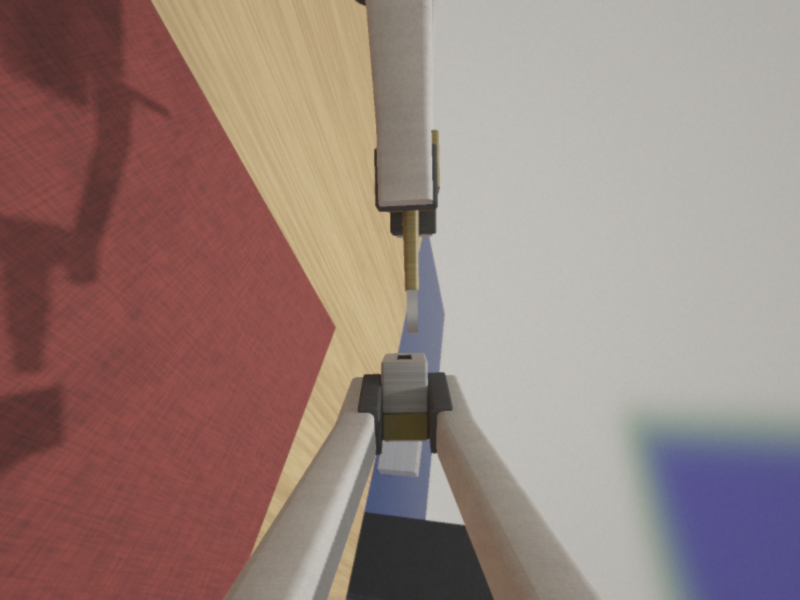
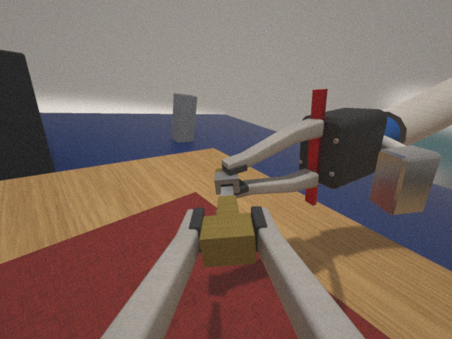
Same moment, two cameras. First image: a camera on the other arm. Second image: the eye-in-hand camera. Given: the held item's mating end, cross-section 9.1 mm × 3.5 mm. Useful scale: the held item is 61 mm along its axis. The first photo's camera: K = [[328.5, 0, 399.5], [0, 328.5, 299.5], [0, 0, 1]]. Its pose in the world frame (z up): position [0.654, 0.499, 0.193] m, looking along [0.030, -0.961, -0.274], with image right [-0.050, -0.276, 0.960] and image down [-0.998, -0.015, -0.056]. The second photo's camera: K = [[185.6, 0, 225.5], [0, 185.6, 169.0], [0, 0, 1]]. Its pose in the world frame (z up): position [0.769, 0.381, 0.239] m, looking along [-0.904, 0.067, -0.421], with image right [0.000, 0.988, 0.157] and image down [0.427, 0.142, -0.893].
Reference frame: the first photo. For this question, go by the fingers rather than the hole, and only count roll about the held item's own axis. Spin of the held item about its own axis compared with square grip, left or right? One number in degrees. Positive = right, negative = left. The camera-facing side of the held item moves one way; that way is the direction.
4.5
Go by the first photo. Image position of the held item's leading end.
(412, 332)
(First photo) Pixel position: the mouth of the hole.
(404, 357)
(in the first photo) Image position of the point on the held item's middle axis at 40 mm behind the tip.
(410, 212)
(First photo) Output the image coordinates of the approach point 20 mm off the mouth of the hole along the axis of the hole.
(403, 296)
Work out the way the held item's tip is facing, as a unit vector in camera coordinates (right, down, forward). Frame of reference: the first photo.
[0.02, 1.00, -0.02]
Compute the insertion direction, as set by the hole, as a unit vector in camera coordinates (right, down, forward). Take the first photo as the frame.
[0.02, 1.00, -0.02]
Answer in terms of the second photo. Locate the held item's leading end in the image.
(227, 188)
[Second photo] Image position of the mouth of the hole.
(227, 186)
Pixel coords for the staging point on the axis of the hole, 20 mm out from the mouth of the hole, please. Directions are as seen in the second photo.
(227, 200)
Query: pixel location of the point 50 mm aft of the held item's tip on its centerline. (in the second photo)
(228, 235)
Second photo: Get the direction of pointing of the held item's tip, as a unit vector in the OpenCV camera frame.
[-0.01, -0.40, 0.92]
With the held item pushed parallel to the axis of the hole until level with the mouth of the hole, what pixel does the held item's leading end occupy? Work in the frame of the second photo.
(227, 183)
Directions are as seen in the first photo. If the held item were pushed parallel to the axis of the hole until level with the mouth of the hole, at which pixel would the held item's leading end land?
(412, 357)
